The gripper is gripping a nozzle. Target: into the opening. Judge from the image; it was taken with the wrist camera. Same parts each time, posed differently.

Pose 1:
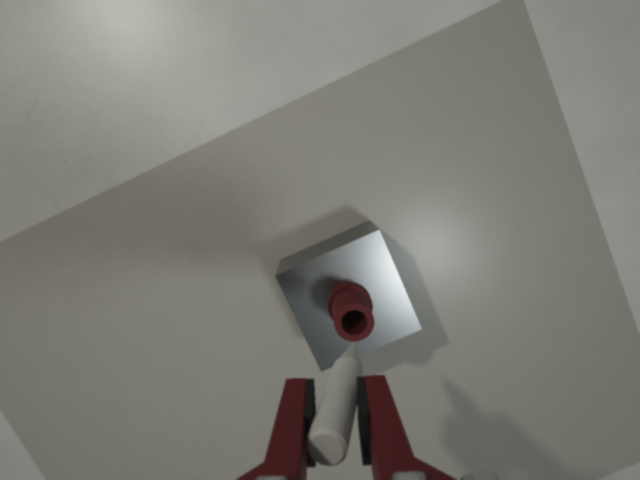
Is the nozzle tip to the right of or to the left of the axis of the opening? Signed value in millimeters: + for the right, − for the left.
-1.9
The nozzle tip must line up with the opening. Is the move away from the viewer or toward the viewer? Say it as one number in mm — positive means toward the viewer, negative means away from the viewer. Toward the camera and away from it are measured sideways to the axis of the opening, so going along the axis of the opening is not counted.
0.3
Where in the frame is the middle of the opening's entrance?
(354, 322)
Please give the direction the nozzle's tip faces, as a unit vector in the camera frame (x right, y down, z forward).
[0.20, -0.19, 0.96]

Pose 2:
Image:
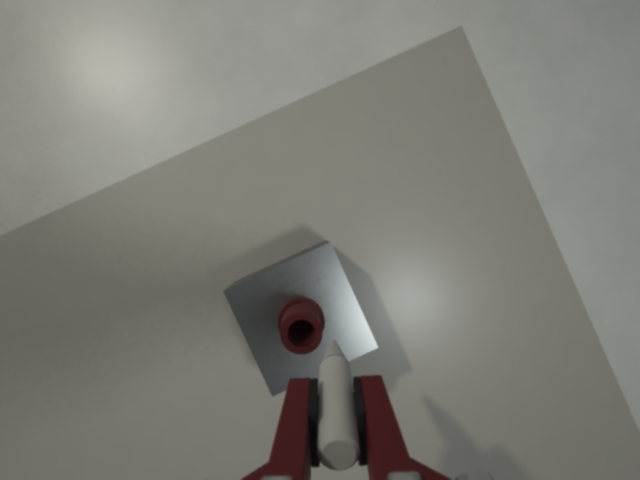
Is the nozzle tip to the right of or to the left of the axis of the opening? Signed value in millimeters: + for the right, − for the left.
12.3
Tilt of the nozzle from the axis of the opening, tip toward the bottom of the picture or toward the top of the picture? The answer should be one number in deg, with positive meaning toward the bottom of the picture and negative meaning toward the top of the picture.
-12
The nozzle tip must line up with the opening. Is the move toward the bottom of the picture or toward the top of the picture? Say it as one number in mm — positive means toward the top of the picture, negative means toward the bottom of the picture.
0.5
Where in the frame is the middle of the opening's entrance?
(301, 333)
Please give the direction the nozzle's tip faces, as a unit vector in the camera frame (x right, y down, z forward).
[0.01, -0.23, 0.97]

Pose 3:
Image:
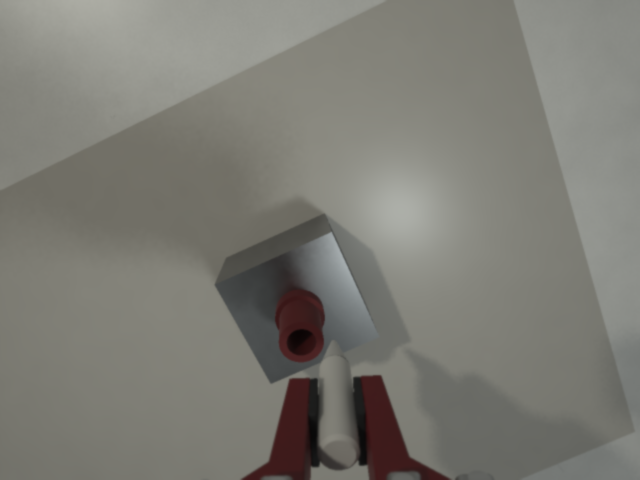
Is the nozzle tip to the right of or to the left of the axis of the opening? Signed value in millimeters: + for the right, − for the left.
12.3
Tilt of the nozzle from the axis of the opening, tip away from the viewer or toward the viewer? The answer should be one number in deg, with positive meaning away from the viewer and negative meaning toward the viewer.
4
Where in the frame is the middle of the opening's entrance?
(301, 342)
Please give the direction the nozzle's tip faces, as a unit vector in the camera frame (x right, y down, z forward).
[0.01, -0.23, 0.97]

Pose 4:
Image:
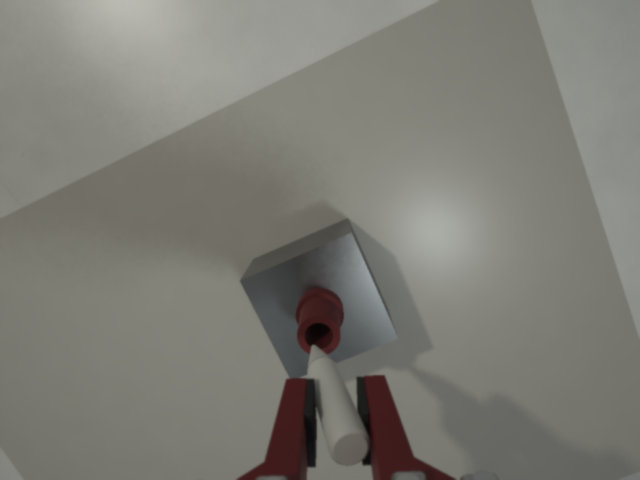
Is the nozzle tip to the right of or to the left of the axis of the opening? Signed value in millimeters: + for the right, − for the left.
-1.6
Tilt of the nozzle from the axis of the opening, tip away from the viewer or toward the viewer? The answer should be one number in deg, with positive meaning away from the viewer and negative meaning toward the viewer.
4
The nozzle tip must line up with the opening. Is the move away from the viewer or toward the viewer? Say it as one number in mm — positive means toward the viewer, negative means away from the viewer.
1.0
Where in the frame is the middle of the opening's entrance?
(318, 336)
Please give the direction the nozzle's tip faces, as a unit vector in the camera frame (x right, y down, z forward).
[-0.16, -0.18, 0.97]

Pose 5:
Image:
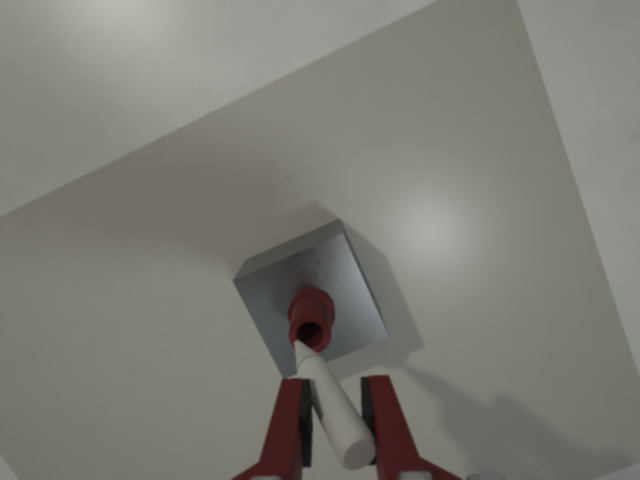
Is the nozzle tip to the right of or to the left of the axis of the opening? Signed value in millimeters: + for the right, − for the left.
-4.6
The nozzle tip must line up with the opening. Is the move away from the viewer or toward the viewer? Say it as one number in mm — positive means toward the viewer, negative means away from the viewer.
-2.0
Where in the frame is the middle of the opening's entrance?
(309, 334)
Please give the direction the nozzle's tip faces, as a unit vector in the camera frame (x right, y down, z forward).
[-0.31, -0.24, 0.92]

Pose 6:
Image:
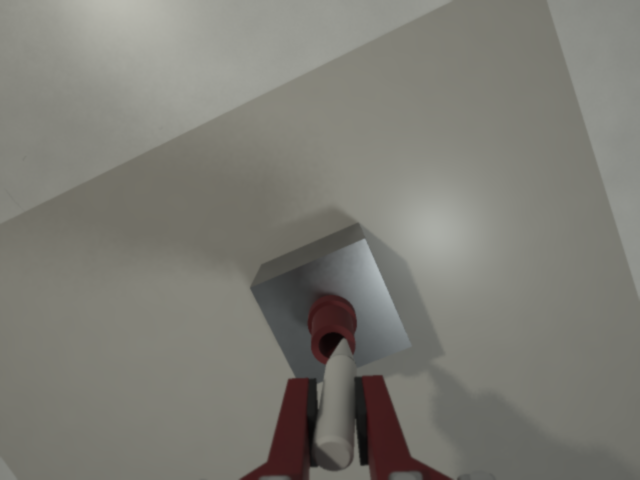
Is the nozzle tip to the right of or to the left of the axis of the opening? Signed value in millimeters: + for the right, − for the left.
4.3
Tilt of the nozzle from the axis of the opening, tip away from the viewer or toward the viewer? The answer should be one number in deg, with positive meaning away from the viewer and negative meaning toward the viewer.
0
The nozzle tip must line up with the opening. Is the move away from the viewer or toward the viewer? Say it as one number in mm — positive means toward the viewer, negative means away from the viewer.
-2.8
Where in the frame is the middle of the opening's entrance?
(333, 345)
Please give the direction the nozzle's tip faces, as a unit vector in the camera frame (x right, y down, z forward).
[0.10, -0.25, 0.96]

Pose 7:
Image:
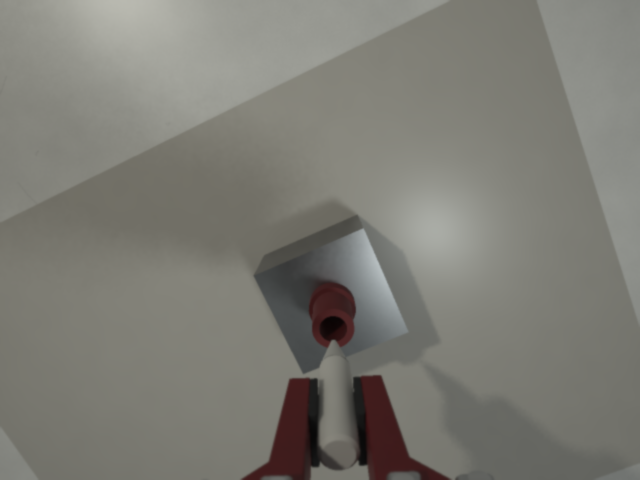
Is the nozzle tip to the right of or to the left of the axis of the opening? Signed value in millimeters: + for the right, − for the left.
0.0
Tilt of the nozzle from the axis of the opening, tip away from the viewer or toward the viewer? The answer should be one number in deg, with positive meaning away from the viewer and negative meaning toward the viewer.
0
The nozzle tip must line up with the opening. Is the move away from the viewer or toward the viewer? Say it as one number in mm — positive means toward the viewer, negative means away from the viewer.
0.0
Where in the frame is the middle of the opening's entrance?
(333, 328)
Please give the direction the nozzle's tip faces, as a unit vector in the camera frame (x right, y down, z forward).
[0.01, -0.23, 0.97]

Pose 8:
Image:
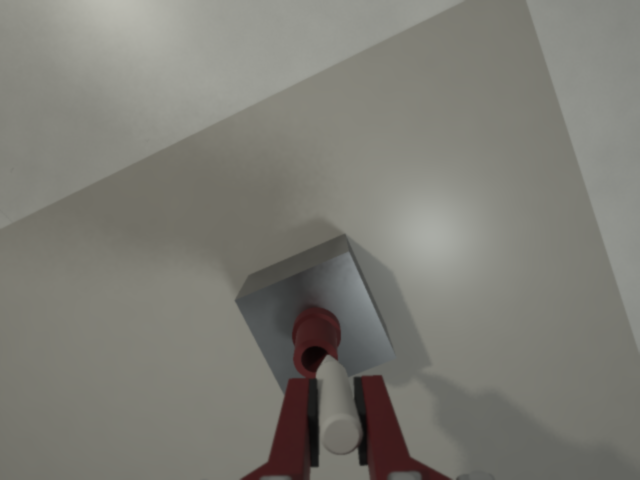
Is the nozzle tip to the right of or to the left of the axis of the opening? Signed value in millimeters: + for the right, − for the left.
5.0
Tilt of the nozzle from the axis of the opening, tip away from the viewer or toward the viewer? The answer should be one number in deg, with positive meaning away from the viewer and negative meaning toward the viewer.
11
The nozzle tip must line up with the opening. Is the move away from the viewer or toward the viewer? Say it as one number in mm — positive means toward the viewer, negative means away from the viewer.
-1.8
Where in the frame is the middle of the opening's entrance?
(315, 359)
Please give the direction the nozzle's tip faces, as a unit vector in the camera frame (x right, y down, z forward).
[-0.03, -0.05, 1.00]
